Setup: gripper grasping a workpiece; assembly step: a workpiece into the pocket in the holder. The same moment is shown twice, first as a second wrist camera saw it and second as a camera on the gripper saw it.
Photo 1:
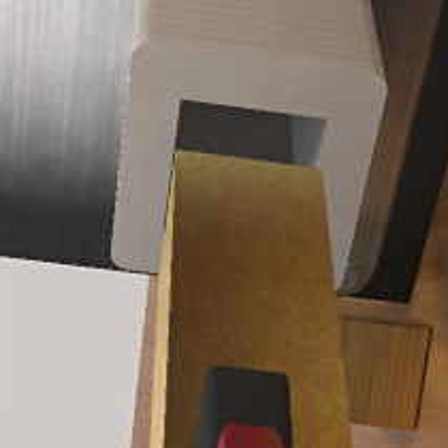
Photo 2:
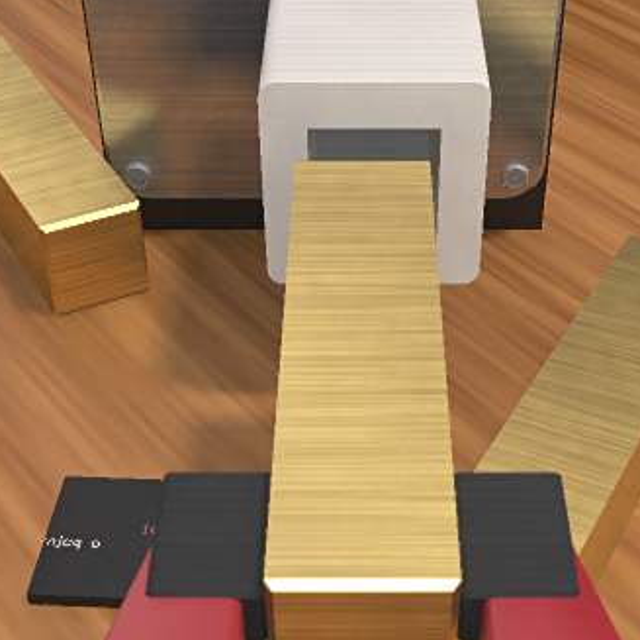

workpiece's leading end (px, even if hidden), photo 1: (238, 221)
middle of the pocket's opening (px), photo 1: (243, 176)
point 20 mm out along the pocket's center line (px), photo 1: (245, 260)
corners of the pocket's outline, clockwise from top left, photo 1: (180, 99), (327, 118), (300, 248), (163, 230)
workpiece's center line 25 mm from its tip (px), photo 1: (240, 337)
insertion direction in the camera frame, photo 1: [0.00, -0.69, 0.73]
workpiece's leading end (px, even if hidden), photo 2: (362, 217)
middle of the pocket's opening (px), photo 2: (373, 188)
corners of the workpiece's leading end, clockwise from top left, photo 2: (301, 163), (423, 163), (419, 268), (305, 268)
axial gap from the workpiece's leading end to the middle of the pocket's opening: 8.4 mm
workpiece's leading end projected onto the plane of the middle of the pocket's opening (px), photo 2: (362, 185)
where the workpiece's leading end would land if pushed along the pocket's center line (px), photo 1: (237, 187)
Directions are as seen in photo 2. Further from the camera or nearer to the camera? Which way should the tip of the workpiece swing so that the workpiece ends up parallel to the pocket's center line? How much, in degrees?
0 degrees
